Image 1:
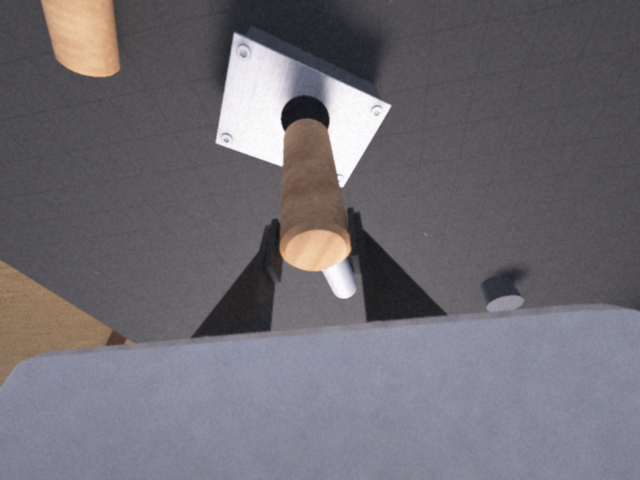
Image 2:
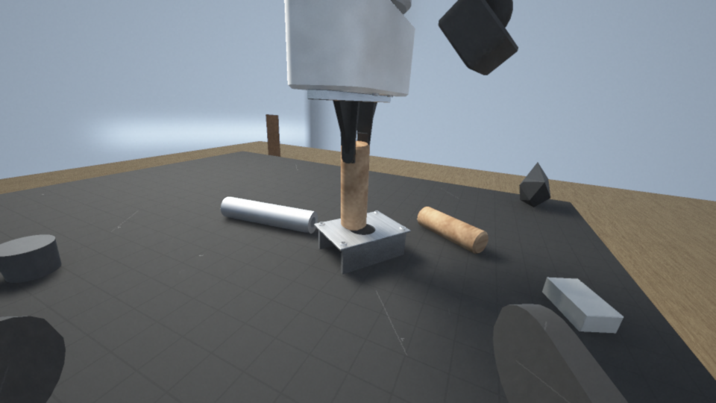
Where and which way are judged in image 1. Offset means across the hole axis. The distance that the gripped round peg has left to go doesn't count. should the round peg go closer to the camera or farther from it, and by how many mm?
closer to the camera, 9.9 mm
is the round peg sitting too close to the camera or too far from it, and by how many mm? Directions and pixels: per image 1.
too far from the camera, 9.9 mm
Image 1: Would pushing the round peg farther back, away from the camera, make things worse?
Yes
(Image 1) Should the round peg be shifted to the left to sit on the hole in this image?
Yes
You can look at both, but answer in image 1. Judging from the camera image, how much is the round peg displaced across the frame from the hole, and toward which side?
1.4 mm toward the right
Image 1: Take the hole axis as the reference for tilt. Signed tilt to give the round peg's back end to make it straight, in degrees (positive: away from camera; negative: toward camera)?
+2°
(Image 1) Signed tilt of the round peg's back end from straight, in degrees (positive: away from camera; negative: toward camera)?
-2°
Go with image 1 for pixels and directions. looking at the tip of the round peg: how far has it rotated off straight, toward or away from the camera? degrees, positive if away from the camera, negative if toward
+2°
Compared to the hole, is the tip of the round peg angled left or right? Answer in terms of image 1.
Left.
